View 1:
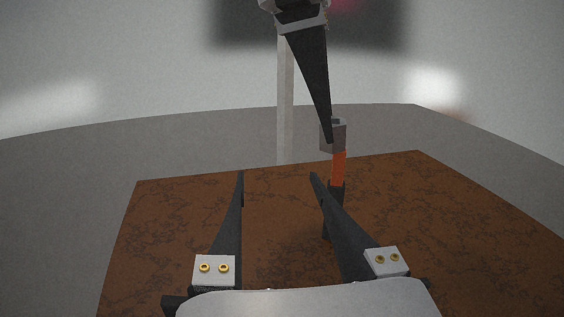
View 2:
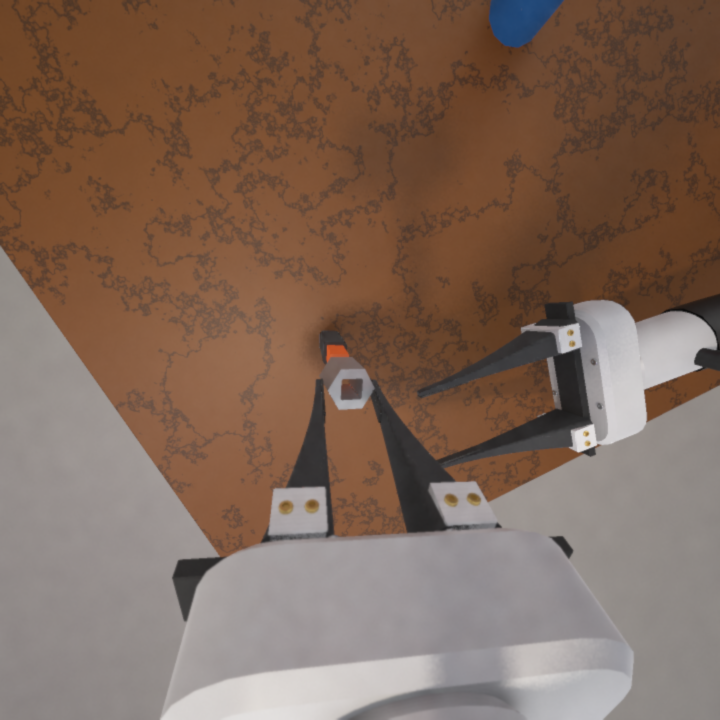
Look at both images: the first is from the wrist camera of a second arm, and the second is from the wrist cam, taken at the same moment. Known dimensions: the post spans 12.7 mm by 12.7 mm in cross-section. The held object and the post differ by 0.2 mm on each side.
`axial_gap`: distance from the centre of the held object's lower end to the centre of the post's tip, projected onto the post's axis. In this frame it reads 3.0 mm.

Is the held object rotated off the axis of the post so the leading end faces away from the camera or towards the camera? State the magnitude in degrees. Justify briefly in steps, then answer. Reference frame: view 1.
If it were straight, the held object would be seen about 70° from end-on
It's seen about 61° from end-on
Its rear end leans 70 - 61 = 9° towards the camera, so its leading end points away from the camera
=> 9 degrees away
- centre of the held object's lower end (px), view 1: x=332, y=147
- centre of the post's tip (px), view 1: x=339, y=150
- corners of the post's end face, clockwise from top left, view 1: x=333, y=147, x=345, y=148, x=346, y=153, x=333, y=152
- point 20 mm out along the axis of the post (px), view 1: x=341, y=131
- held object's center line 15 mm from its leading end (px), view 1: x=332, y=133
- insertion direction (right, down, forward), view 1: [-0.01, 0.92, 0.38]
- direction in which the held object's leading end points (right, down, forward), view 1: [0.08, 0.86, 0.51]
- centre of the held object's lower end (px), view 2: x=340, y=375
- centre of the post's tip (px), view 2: x=339, y=363
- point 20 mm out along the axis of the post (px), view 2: x=342, y=370
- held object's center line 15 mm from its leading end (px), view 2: x=346, y=382
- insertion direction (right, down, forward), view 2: [-0.13, -0.21, 0.97]
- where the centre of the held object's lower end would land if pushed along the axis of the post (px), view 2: x=339, y=373
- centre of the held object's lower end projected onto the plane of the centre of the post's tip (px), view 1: x=332, y=150
